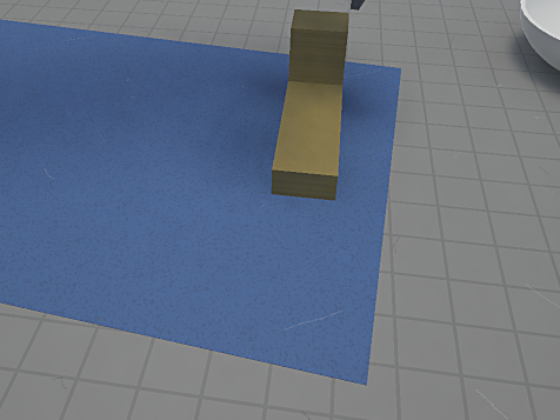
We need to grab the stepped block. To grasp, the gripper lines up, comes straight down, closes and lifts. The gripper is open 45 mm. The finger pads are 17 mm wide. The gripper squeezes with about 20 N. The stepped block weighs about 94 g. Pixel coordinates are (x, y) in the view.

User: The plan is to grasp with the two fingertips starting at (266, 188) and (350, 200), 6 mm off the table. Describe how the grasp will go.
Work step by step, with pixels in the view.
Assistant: Way in: clear.
The fingers overlap it by 11 mm from their tips.
Width at the pads: 34 mm
Once gripped, the pads press on it head-on.
Weight: about 94 g
Center of mass: (313, 96), 73 mm horizontally from the middle of where it's gripped
The pads can hold that.
Answer: It's held firmly, and lifts cleanly.
